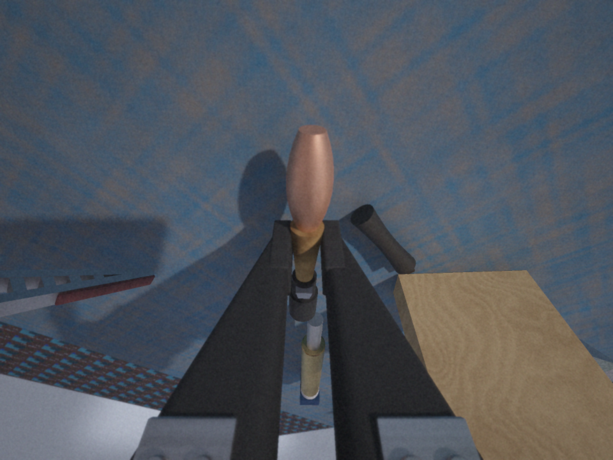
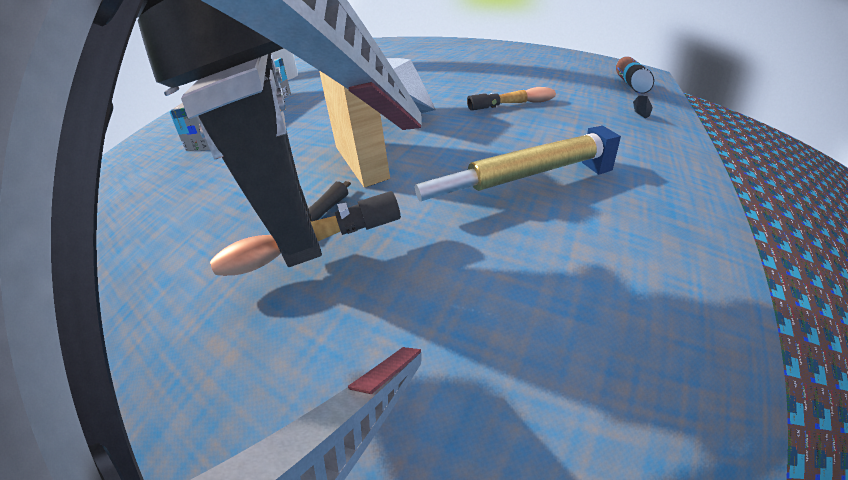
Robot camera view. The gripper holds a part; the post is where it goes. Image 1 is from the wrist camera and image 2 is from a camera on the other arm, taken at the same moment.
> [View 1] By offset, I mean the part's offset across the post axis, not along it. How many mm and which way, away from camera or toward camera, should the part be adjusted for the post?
2.6 mm away from the camera.
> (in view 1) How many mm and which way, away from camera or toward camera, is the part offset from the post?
2.6 mm toward the camera.
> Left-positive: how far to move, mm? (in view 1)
-7.0 mm
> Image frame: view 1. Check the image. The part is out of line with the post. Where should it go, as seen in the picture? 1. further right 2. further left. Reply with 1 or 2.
1
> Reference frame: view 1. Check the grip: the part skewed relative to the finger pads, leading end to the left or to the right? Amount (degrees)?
Left, 2°
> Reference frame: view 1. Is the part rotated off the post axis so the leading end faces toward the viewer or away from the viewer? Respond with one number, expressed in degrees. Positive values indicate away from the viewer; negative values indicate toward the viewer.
-2
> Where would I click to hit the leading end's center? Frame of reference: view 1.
[302, 309]
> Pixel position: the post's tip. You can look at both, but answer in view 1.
[315, 319]
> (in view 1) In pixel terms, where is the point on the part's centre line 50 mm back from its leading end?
[306, 236]
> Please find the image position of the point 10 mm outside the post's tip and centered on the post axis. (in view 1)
[316, 309]
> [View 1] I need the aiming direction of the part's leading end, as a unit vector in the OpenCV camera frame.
[-0.04, 0.75, 0.66]
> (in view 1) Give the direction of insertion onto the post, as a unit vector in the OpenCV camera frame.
[-0.02, 0.73, 0.68]
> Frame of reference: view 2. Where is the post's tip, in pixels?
[418, 193]
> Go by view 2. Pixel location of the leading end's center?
[395, 204]
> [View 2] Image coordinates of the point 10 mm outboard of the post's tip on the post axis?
[398, 198]
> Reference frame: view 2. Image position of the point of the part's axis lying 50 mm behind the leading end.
[291, 239]
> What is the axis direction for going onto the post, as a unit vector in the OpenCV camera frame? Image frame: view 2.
[0.92, -0.31, 0.23]
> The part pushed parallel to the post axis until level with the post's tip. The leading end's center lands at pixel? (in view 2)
[423, 196]
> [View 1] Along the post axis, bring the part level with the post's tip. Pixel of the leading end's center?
[302, 322]
